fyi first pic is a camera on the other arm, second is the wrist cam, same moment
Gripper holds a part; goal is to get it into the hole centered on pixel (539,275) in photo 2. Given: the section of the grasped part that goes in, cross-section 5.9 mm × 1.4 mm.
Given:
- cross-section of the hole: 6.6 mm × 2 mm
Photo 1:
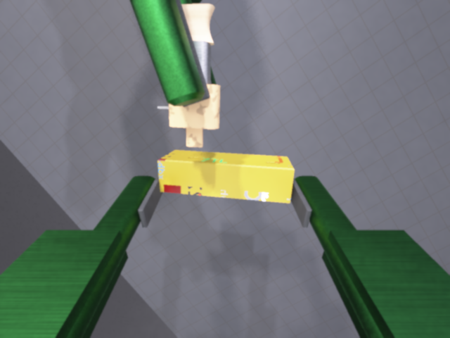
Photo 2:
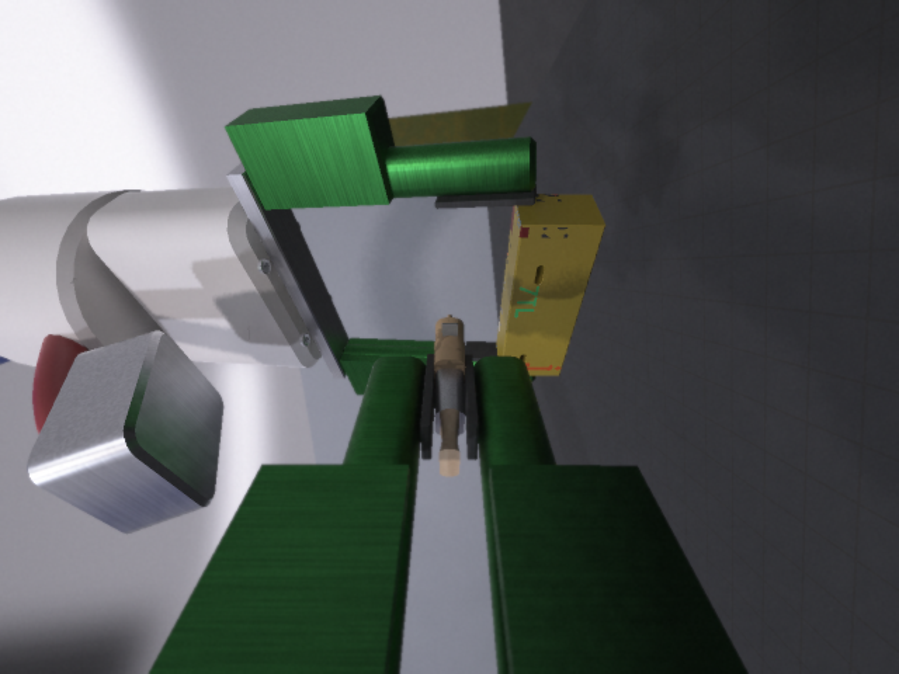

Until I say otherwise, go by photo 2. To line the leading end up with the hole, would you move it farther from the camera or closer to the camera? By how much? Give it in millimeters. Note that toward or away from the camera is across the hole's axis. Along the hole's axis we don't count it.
Closer, 3.3 mm

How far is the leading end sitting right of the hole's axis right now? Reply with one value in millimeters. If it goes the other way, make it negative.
-25.6
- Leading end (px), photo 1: (194, 146)
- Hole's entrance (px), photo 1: (194, 157)
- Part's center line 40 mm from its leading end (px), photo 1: (193, 11)
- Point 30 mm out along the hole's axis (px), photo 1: (193, 91)
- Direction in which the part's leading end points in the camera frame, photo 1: [-0.04, 0.95, 0.31]
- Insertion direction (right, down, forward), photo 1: [-0.03, 0.95, 0.31]
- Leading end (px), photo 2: (449, 321)
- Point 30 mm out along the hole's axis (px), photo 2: (558, 357)
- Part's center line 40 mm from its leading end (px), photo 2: (449, 458)
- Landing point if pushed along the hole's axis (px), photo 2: (449, 294)
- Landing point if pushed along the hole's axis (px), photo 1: (195, 176)
